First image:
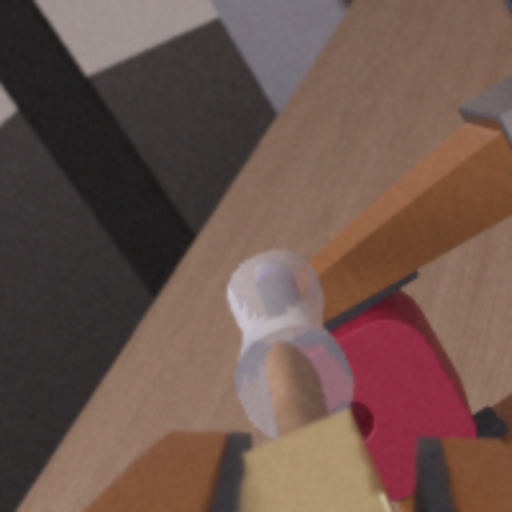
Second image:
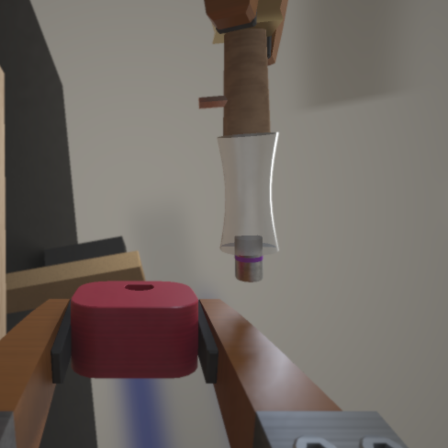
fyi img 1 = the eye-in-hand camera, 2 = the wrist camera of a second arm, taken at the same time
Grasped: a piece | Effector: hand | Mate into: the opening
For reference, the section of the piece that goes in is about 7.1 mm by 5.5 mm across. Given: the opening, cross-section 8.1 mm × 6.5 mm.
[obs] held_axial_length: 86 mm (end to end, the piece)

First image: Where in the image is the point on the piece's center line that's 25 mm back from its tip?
[285, 342]

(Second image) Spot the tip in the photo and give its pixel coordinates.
[248, 277]

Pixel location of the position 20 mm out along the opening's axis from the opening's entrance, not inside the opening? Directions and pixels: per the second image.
[139, 213]

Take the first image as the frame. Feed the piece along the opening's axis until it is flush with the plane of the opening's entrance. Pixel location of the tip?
[273, 273]

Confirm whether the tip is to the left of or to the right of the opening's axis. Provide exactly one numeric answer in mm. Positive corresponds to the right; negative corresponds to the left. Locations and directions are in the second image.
29.3

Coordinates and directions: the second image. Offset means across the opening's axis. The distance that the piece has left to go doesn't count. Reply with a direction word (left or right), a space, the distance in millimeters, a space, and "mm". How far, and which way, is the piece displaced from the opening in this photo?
right 29.3 mm

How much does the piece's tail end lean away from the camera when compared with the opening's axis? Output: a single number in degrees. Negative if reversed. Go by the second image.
-7

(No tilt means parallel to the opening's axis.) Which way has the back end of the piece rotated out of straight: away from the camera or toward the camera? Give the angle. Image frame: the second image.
Toward the camera, 7°

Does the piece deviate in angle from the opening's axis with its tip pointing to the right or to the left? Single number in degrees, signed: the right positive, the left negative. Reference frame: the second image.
2

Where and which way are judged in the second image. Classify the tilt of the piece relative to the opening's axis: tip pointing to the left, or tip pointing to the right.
right

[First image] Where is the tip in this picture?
[272, 279]

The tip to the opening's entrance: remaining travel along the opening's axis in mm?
2.9 mm

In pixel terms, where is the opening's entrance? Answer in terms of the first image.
[351, 423]

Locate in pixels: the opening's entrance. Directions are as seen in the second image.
[139, 286]

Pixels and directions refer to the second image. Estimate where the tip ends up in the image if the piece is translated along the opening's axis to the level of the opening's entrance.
[248, 288]

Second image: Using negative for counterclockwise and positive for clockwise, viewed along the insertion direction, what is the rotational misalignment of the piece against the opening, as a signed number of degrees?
+7°

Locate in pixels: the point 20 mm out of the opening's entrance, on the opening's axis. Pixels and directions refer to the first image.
[354, 489]

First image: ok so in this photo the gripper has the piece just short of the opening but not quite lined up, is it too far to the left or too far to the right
too far to the left
